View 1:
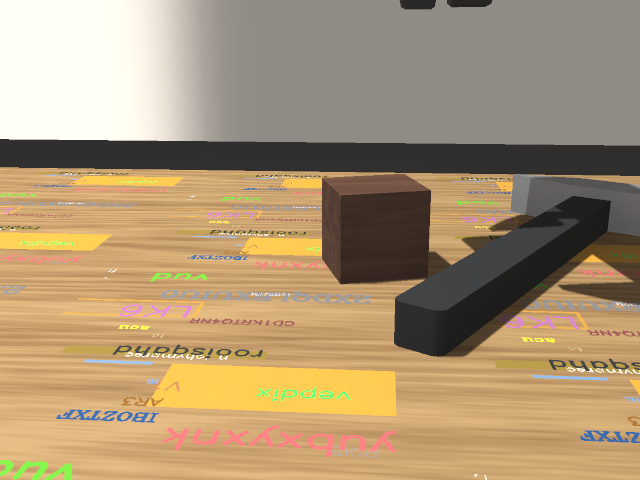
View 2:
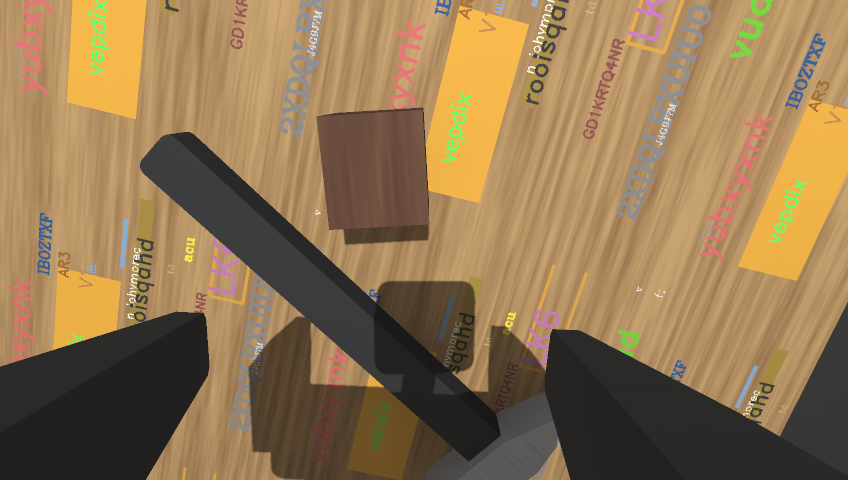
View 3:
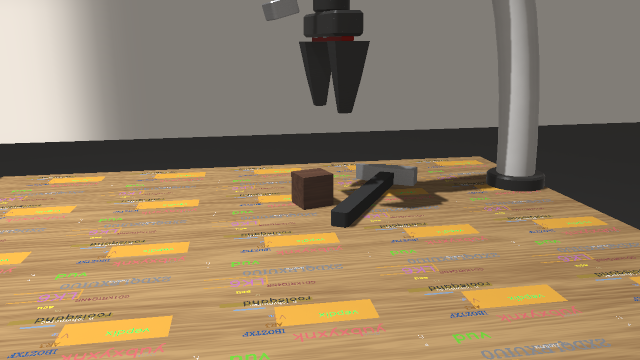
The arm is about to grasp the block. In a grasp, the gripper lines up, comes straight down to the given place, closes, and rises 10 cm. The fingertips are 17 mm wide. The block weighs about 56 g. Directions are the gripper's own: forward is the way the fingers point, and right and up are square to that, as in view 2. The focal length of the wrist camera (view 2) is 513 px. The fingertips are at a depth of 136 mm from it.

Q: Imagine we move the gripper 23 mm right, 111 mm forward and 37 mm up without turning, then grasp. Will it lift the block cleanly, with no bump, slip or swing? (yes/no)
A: no

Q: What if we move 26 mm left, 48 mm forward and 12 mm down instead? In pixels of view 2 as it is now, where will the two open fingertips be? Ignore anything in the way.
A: (192, 307) and (442, 319)

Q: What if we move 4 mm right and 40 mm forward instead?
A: (267, 288) and (531, 300)

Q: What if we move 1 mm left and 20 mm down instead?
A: (210, 408) and (537, 423)

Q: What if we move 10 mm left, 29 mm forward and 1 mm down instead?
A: (213, 301) and (495, 314)

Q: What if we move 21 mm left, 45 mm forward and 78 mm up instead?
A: (182, 40) and (475, 54)

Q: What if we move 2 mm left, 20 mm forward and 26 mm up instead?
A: (223, 228) and (535, 243)

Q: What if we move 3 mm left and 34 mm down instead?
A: (206, 452) and (523, 466)

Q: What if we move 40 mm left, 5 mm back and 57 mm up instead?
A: (6, 115) and (405, 134)
